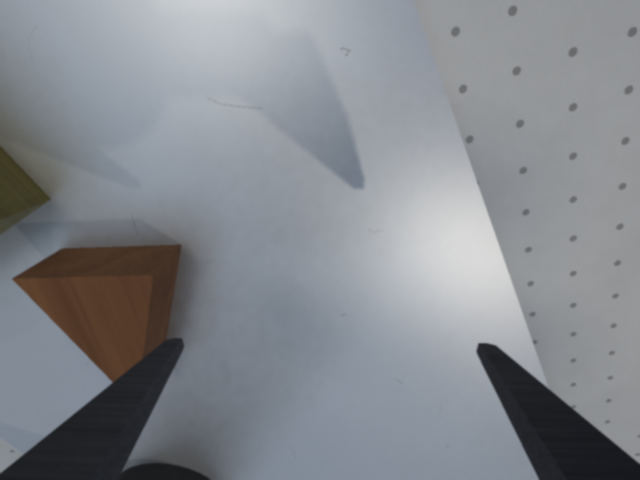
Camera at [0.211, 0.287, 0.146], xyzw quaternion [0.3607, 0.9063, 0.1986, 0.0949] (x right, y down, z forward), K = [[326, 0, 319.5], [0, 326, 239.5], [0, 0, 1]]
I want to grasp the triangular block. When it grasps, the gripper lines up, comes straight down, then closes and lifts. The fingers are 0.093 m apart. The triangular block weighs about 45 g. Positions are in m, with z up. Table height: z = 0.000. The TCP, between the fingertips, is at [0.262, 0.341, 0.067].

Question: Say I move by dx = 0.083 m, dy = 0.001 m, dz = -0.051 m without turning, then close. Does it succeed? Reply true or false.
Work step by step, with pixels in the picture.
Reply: Open fingertips: [133, 356] and [304, 359]
Their height above the table: 0.016 m
Way in: a finger hits the triangular block at [115, 377].
Answer: false
